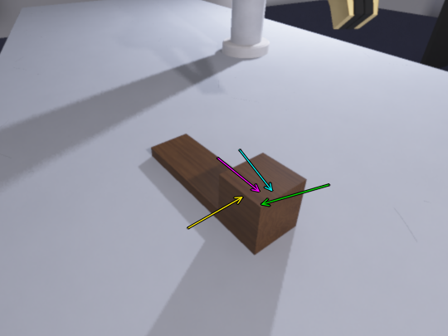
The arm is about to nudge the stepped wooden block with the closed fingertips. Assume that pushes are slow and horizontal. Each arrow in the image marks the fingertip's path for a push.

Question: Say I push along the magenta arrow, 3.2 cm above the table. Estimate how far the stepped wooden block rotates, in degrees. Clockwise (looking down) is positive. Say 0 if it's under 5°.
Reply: 0
